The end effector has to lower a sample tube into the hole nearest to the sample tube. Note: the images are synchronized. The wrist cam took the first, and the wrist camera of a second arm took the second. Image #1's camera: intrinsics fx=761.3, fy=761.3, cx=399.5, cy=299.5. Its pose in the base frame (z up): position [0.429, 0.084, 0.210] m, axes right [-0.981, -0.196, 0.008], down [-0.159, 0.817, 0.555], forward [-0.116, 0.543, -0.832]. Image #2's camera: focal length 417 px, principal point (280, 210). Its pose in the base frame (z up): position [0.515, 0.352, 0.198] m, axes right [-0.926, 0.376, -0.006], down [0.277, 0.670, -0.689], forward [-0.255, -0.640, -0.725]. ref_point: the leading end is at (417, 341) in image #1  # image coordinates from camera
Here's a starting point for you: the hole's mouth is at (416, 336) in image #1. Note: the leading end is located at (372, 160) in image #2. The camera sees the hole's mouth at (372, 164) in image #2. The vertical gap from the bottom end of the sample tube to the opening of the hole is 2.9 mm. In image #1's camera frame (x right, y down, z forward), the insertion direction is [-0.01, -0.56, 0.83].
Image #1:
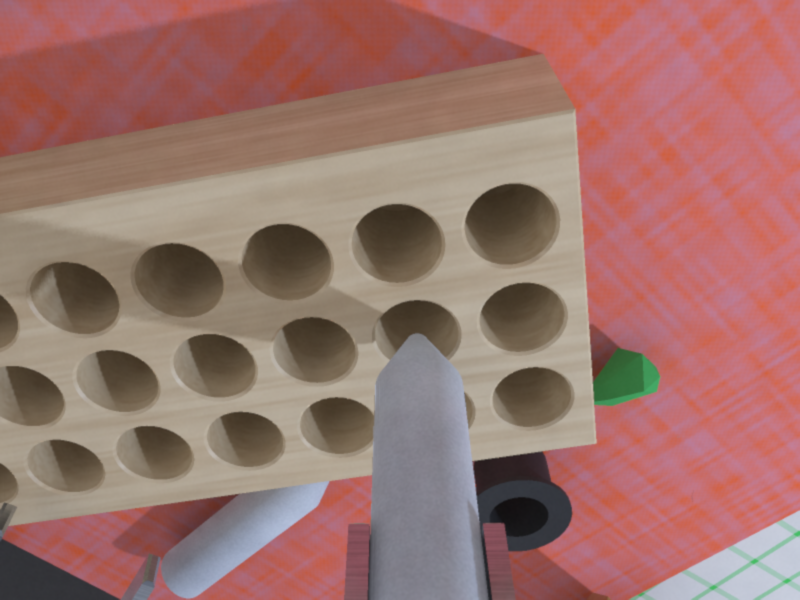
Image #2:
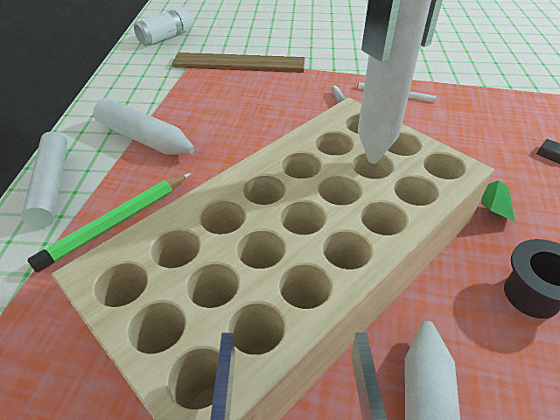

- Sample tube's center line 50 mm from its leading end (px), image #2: (388, 78)
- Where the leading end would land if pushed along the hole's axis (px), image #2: (372, 164)
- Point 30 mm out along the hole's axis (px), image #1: (420, 411)
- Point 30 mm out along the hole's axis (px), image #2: (381, 119)
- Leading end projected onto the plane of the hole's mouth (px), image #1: (416, 335)
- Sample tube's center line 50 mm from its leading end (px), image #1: (423, 482)
